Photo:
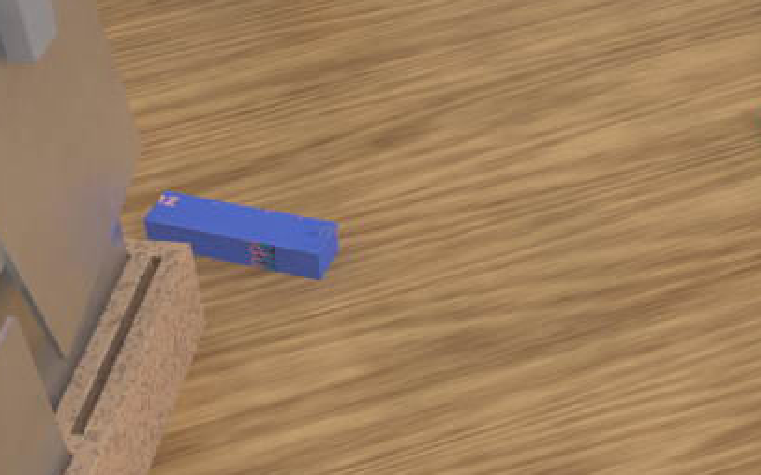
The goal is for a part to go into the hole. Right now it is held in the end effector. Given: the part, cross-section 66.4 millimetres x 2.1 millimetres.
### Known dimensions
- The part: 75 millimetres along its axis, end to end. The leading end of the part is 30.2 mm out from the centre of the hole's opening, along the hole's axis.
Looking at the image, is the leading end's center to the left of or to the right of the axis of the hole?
Right
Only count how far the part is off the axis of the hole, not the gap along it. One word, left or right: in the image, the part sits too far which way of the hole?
right
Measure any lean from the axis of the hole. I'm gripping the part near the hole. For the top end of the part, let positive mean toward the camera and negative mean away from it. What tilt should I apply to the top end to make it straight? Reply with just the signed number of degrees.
-10
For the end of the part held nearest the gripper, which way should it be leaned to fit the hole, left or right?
right
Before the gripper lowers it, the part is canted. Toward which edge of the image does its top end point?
Left
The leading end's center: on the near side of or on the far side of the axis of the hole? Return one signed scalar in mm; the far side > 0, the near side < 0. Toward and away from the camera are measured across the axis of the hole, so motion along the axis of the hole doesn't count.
-1.1
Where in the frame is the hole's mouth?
(118, 337)
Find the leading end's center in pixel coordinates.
(103, 247)
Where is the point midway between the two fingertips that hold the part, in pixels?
(14, 51)
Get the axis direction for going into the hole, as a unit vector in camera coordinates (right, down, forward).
[0.10, 0.66, 0.75]
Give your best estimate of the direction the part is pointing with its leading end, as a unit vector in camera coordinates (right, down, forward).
[0.14, 0.50, 0.85]
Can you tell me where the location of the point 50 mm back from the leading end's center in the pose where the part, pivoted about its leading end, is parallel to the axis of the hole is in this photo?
(50, 58)
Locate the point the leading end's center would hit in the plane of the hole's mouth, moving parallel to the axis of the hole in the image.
(129, 337)
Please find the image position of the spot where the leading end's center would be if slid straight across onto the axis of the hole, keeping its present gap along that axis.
(92, 247)
